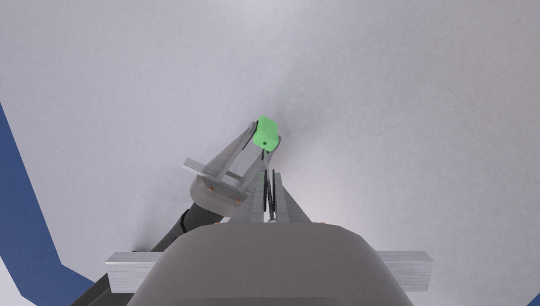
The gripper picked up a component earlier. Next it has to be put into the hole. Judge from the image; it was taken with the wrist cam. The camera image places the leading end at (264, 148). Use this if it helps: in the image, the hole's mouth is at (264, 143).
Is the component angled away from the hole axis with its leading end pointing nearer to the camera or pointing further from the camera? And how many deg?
Nearer, 2°
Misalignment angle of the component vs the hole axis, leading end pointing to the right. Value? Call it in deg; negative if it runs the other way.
-4
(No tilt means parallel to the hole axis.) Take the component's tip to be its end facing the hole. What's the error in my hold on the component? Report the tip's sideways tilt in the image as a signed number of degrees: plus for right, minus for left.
-4°
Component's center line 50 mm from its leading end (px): (269, 188)
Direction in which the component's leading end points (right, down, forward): [-0.08, -0.59, 0.81]
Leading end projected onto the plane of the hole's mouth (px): (264, 145)
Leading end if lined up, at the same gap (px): (264, 146)
